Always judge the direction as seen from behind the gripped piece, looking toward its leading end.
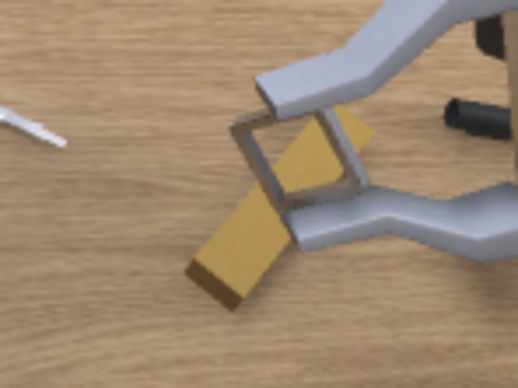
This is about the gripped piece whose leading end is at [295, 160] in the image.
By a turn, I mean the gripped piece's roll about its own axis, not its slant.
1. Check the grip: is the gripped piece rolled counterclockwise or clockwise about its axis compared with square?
Clockwise
